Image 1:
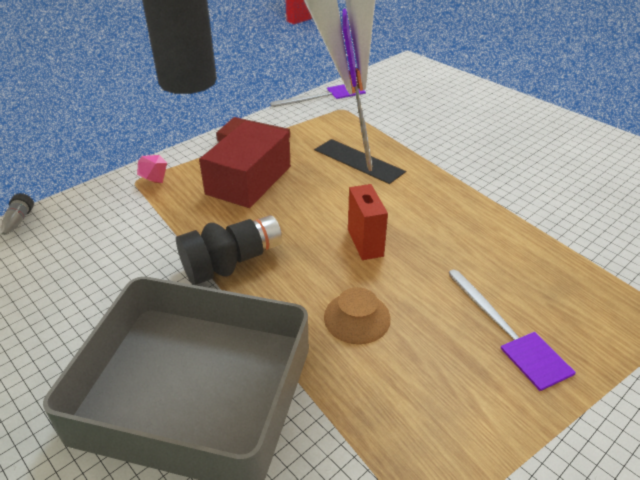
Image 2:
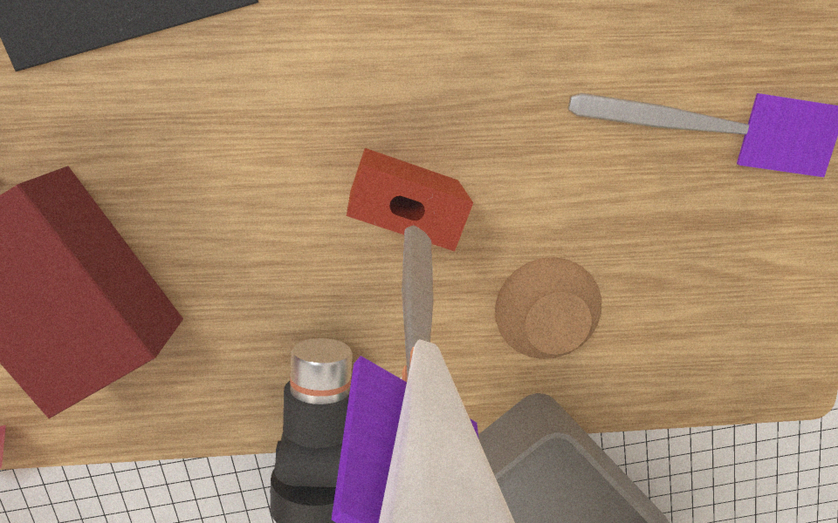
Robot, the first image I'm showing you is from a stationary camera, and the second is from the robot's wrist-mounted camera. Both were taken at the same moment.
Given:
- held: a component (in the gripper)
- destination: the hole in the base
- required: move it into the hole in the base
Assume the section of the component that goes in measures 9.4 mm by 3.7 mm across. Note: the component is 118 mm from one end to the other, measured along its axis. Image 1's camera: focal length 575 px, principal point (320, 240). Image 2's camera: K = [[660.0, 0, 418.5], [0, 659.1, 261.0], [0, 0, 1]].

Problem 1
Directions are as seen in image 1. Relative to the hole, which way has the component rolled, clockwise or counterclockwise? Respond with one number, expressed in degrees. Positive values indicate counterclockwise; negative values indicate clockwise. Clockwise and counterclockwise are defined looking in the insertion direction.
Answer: -16
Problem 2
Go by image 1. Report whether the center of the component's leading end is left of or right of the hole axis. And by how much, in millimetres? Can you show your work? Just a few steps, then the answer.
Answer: Leading end at (370, 168), hole at (367, 199)
Gap along the axis ≈ 29.6 mm
Pushed straight in, it lands at (368, 200)
Its miss has a component of 0.9 px right
Scale that way ≈ 1.26 px/mm
Offset = 0.9 / 1.26 = 0.7 mm
Answer: right, 0.7 mm
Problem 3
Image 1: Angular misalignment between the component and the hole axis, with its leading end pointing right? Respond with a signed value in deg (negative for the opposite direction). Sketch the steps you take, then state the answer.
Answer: Leading end at (370, 168)
50 mm back along its center line: (360, 111)
If it were straight, that would be at (374, 108)
The difference has a component of 13.4 px left
At about 1.43 px/mm, that's 13.4 / 1.43 = 9.4 mm
Its back end leans asin(9.4 / 50) = 11° that way, so its leading end points right
Answer: 11
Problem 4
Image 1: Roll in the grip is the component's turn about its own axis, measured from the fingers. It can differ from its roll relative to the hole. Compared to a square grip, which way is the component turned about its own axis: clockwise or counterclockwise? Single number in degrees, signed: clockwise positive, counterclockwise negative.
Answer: 16
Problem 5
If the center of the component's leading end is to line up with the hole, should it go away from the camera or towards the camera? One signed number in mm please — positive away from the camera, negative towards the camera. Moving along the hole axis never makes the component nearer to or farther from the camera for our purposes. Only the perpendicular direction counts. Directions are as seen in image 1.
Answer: 1.9
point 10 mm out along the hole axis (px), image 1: (368, 188)
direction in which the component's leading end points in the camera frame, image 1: [0.20, 0.72, 0.67]
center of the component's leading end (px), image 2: (418, 231)
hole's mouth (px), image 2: (407, 208)
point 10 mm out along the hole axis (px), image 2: (408, 214)
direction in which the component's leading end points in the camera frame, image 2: [0.00, -0.48, 0.88]
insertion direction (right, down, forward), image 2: [-0.07, -0.30, 0.95]
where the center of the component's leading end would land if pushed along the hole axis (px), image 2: (412, 210)
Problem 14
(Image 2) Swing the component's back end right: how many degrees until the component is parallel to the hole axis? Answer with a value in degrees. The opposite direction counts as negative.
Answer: 4
